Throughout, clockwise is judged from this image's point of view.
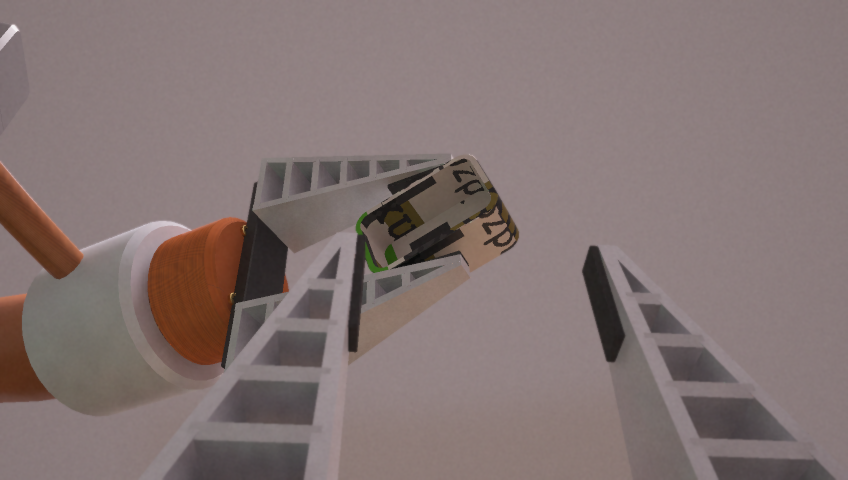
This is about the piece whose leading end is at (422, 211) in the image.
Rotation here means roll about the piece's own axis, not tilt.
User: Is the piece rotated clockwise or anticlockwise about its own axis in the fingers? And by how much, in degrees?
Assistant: Anticlockwise, 16.4°
